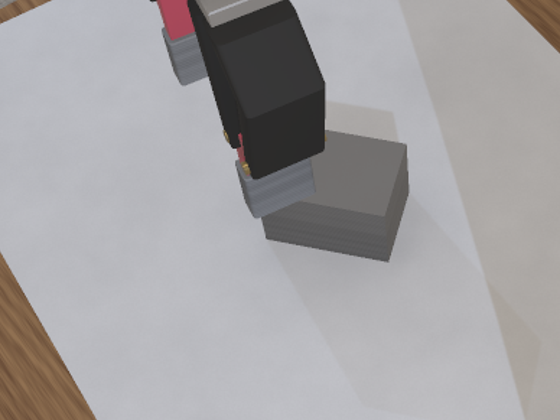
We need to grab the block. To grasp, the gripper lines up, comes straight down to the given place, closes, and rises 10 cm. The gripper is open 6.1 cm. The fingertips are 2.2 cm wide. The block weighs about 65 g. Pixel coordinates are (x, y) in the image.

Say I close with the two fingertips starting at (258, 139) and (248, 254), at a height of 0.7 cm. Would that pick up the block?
No
